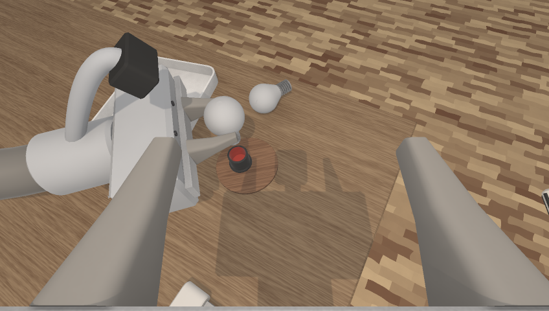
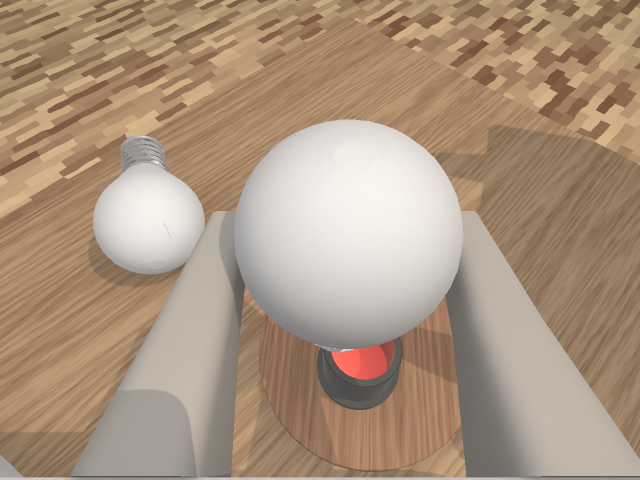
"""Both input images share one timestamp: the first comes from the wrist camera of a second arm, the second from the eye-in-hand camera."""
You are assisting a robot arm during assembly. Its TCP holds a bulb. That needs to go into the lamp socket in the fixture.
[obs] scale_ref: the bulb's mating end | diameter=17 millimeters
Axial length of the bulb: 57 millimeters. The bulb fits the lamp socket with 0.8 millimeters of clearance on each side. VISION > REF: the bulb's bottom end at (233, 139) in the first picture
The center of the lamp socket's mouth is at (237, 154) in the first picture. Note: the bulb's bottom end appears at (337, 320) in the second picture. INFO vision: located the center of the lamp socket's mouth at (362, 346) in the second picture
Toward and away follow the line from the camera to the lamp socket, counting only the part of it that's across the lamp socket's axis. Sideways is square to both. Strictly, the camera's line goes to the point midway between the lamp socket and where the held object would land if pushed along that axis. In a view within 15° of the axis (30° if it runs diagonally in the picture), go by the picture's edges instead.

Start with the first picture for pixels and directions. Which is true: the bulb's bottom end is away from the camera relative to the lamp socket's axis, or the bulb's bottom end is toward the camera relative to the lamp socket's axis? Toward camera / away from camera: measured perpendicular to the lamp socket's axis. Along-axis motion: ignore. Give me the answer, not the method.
Away
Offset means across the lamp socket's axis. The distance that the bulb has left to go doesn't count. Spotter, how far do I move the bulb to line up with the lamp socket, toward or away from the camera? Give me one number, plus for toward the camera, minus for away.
+8 mm
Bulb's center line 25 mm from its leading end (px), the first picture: (227, 125)
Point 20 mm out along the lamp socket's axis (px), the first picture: (233, 144)
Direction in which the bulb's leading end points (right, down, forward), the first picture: [0.07, 0.49, 0.87]
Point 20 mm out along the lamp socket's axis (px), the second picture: (370, 320)
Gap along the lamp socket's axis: 18 mm
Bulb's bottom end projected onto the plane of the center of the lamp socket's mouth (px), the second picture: (335, 344)
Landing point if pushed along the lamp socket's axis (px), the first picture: (236, 148)
